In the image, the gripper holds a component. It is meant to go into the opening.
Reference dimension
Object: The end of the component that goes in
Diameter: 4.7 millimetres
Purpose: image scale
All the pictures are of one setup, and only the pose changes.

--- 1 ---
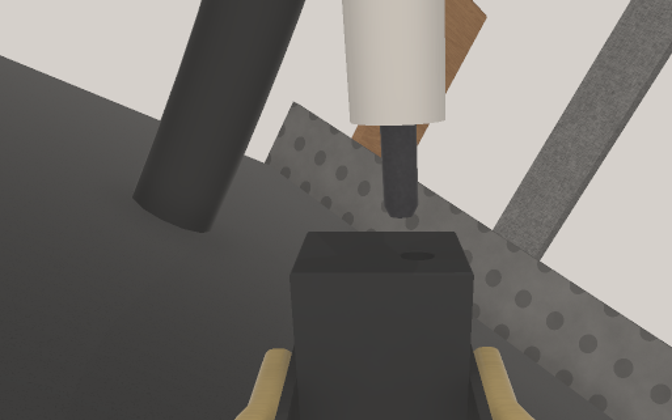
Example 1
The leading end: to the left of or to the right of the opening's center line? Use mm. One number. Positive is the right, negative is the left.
-2.2
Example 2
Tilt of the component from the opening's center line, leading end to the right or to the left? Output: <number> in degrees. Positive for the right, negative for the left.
2.2
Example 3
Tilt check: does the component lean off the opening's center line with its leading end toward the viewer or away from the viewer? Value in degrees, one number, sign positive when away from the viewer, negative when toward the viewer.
0.6

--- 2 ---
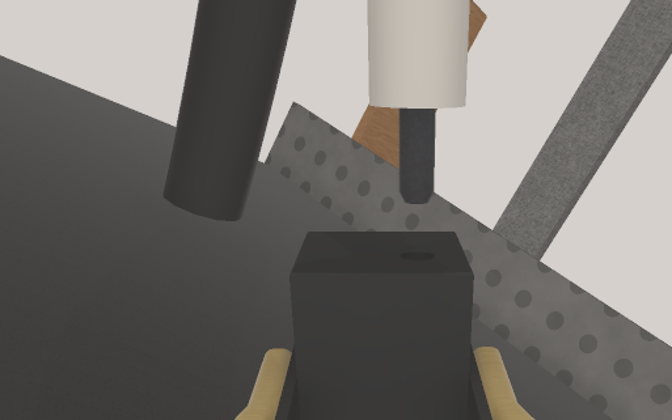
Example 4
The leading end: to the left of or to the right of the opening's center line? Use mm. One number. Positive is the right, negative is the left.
-0.2
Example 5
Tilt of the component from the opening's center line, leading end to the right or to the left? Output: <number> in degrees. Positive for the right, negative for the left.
0.0
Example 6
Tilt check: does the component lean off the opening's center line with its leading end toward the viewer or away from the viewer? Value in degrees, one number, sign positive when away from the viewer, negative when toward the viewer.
0.0

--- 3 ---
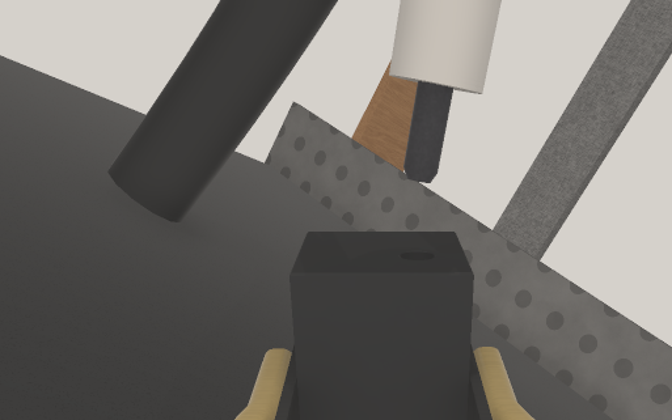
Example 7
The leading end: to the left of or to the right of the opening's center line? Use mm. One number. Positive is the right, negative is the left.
0.1
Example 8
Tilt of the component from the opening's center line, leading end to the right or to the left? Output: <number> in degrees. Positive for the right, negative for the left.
-9.9
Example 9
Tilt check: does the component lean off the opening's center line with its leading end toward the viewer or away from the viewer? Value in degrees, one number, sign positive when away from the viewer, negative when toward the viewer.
-3.5

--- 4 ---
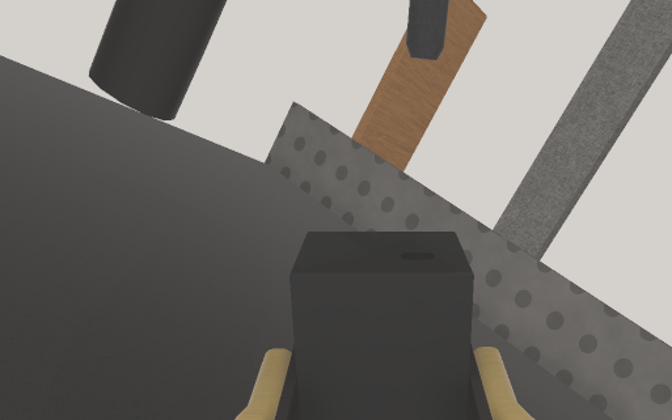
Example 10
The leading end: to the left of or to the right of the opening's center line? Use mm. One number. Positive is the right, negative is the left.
0.5
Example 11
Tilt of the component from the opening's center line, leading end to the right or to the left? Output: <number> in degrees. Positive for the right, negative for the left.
-5.3
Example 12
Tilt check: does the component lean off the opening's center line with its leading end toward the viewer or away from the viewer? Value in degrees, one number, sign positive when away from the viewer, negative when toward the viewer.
-1.9

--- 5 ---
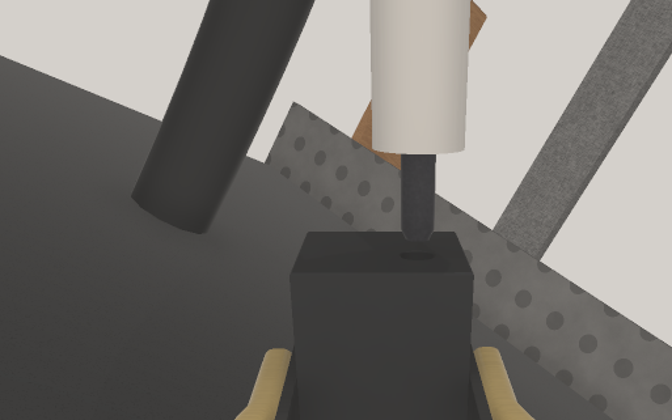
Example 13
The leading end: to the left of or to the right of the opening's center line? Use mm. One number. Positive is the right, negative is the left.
0.0
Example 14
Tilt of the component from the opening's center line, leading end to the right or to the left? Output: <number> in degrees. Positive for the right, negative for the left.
0.0
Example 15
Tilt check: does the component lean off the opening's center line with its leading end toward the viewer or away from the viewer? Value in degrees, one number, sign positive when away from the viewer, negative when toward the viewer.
0.0

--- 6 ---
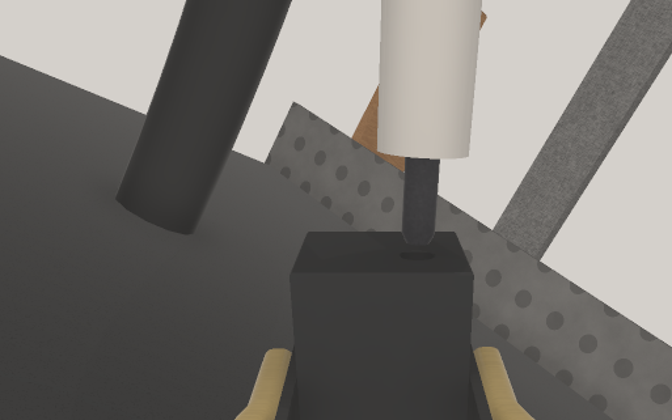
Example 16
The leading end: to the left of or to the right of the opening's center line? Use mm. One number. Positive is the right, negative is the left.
0.0
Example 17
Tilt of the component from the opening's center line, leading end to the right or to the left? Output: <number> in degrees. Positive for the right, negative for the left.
-2.7
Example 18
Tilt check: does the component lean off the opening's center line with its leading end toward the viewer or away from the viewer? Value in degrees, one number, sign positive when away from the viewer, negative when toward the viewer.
-0.5
